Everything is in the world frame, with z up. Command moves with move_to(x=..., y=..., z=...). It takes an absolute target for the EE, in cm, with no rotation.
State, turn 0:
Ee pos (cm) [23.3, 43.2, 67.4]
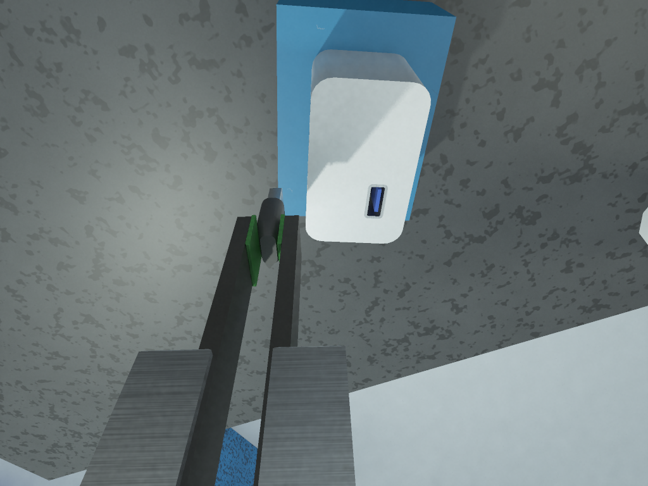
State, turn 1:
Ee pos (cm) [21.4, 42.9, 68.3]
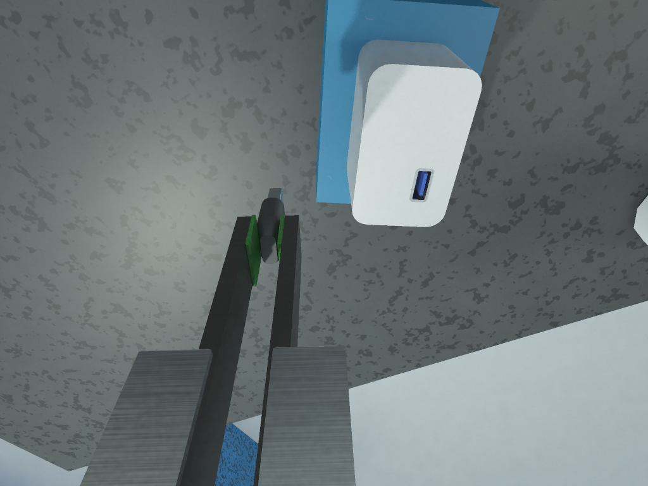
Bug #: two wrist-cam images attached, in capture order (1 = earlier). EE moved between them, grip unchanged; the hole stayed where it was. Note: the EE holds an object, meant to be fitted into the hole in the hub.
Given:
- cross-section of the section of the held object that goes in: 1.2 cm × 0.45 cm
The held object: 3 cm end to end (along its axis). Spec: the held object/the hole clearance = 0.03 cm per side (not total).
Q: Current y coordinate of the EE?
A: 42.9 cm
